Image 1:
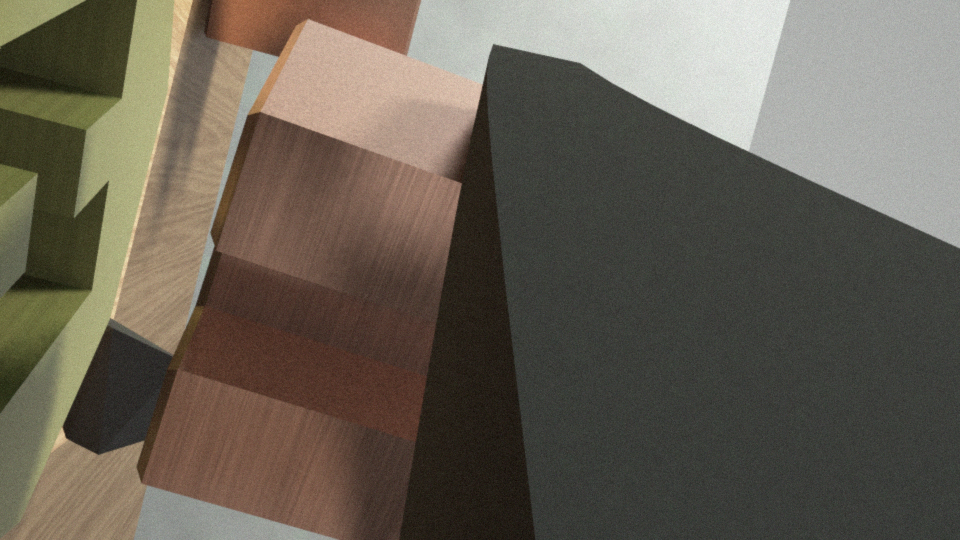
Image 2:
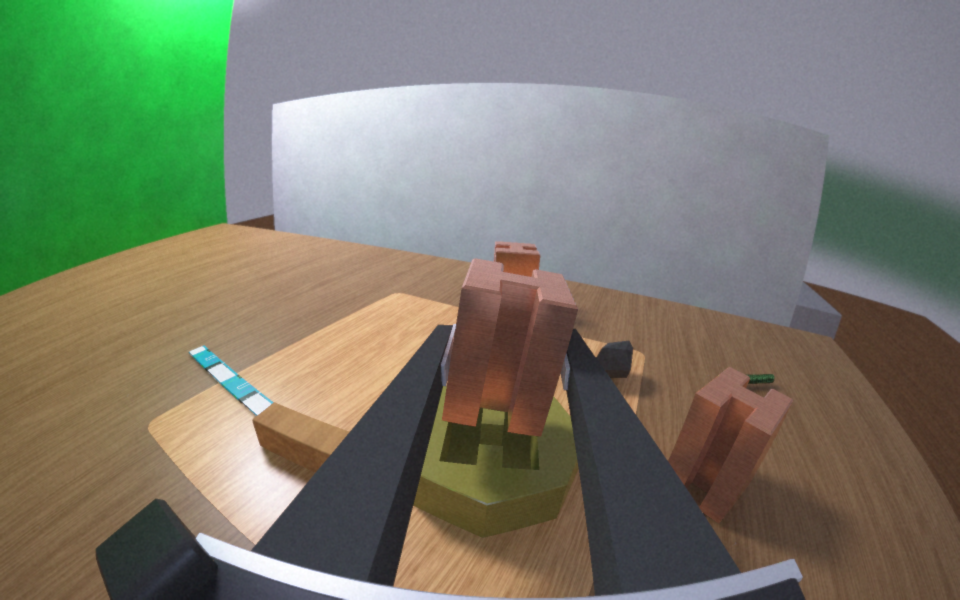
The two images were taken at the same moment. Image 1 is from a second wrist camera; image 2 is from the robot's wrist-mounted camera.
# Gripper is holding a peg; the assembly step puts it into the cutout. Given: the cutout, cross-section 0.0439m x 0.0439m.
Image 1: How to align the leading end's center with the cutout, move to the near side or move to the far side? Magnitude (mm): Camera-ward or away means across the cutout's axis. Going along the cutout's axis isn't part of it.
1 mm to the near side
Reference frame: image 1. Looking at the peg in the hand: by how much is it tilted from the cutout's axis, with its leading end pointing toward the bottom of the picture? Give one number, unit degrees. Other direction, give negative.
-4
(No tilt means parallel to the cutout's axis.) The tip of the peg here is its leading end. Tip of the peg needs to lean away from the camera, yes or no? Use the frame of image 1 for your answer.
Yes
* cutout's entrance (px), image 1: (57, 197)
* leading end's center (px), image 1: (223, 226)
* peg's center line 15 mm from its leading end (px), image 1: (350, 268)
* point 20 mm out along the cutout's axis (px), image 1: (238, 242)
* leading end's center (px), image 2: (493, 402)
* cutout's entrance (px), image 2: (491, 434)
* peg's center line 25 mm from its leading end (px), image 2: (503, 355)
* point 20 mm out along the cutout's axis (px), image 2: (495, 401)
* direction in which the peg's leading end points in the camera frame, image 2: [-0.16, 0.93, 0.34]
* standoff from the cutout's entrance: 18 mm
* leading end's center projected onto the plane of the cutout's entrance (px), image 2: (490, 432)
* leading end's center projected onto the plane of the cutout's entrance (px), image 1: (62, 186)
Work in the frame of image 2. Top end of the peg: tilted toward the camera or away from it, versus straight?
Away
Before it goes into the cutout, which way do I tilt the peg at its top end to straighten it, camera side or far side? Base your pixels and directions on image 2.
Camera side
